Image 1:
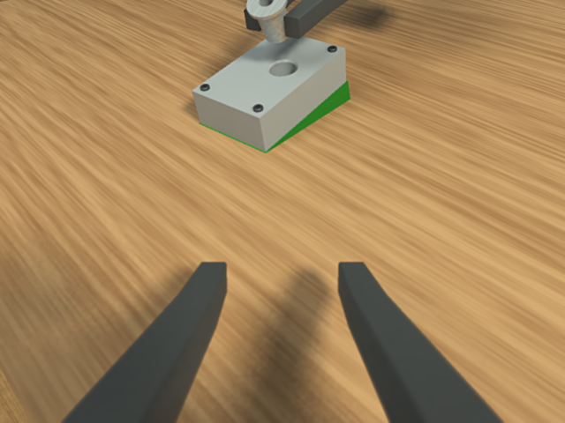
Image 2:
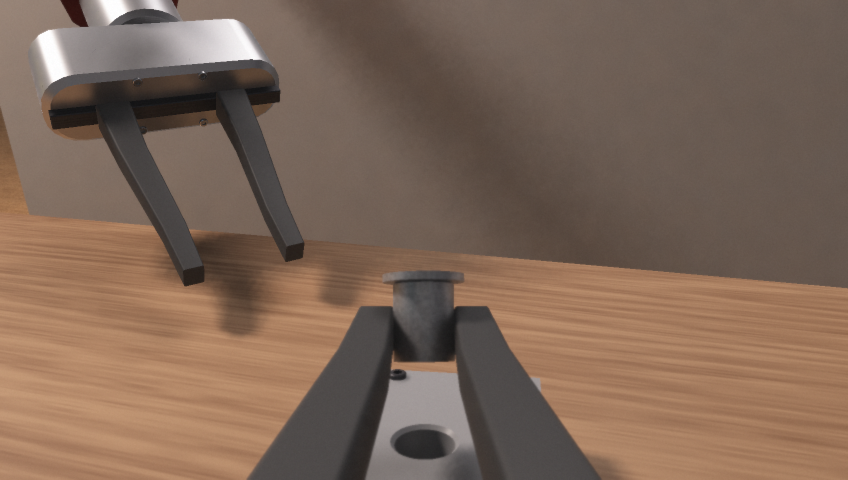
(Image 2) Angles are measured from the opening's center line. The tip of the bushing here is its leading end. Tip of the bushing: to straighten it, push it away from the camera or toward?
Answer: Away
